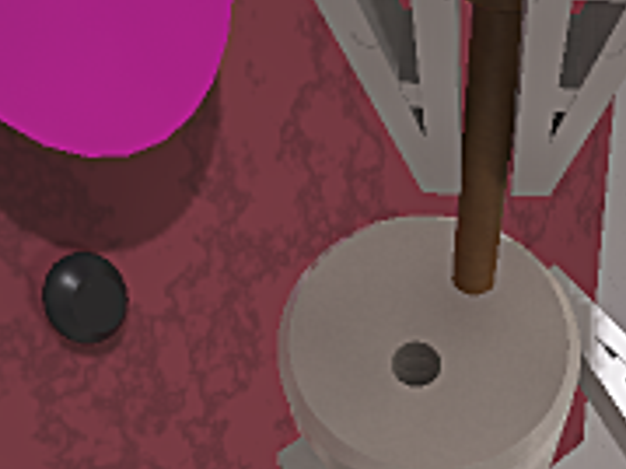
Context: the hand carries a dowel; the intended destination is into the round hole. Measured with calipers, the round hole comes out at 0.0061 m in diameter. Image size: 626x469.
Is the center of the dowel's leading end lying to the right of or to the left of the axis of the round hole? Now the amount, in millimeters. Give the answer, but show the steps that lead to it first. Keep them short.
Tip at [472, 284], round hole at [416, 364]
Gap along the axis ≈ 3.3 mm
Pushed straight in, it lands at [471, 300]
Its miss has a component of 54.1 px right
Scale that way ≈ 8.01 px/mm
Offset = 54.1 / 8.01 = 6.8 mm
=> 6.8 mm right
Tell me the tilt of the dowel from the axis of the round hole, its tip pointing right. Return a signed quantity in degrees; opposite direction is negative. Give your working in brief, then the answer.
Tip at [472, 284]
30 mm back along its center line: [500, 11]
If it were straight, that would be at [487, 74]
The difference has a component of 13.5 px right
At about 11.13 px/mm, that's 13.5 / 11.13 = 1.2 mm
Its rear end leans asin(1.2 / 30) = 2° that way, so its tip points left
=> -2
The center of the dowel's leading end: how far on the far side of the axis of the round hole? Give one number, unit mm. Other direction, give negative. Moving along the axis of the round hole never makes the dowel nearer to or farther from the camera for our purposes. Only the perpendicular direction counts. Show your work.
Tip at [472, 284], round hole at [416, 364]
Gap along the axis ≈ 3.3 mm
Pushed straight in, it lands at [471, 300]
Its miss has a component of 65.5 px to the far side
Scale that way ≈ 7.19 px/mm
Offset = 65.5 / 7.19 = 9.1 mm
=> +9.1
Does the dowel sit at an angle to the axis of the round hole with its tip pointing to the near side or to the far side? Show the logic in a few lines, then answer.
Tip at [472, 284]
30 mm back along its center line: [500, 11]
If it were straight, that would be at [487, 74]
The difference has a component of 75.9 px to the far side
At about 9.17 px/mm, that's 75.9 / 9.17 = 8.3 mm
Its rear end leans asin(8.3 / 30) = 16° that way, so its tip points to the near side
=> near side
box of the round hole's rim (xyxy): [391, 341, 441, 386]
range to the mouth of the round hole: 11.0 cm
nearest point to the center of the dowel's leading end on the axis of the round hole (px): [415, 349]
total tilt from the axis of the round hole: 16°
